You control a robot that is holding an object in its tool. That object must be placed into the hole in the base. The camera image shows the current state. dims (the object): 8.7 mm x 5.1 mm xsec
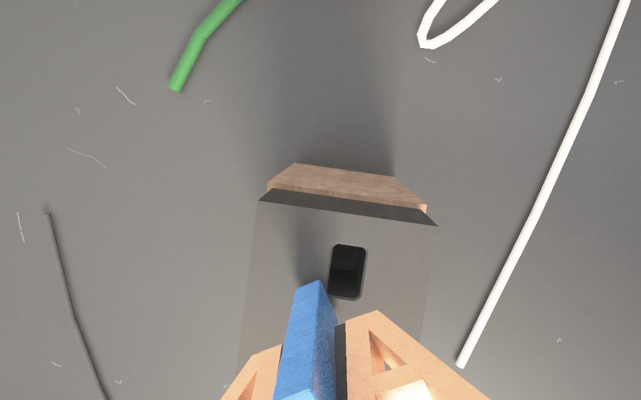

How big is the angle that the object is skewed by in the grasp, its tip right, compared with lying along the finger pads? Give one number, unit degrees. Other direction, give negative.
-5
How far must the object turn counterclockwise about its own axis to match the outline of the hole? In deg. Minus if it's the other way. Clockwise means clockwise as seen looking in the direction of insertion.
-31
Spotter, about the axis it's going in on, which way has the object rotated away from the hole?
Counterclockwise
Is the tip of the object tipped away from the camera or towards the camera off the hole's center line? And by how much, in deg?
1° towards
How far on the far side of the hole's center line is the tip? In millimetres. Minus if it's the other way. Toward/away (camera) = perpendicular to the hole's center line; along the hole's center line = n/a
6.2
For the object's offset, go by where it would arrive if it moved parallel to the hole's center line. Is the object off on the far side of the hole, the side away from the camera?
Yes
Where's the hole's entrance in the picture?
[346, 271]
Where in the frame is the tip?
[316, 305]
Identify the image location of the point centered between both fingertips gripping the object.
[320, 346]
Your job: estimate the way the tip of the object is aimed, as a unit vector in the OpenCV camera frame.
[0.02, -0.14, 0.99]
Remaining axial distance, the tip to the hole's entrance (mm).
Unclear when looking along the axis: roughly 0 to 10 mm. A look from the side would help.
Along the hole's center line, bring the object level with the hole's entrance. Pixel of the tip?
[317, 302]
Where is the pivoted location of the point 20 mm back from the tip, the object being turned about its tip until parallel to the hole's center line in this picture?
[311, 345]
